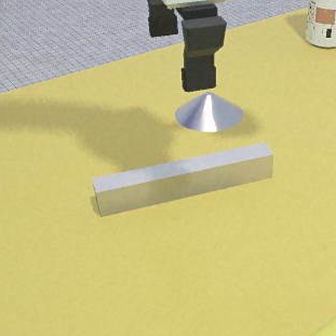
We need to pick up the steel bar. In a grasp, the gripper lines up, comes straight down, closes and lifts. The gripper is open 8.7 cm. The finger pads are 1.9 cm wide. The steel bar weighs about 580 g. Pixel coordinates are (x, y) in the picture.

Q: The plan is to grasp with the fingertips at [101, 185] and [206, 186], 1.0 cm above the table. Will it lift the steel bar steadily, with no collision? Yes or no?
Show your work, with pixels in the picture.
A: Way in: a finger hits the steel bar at [92, 179].
Answer: No
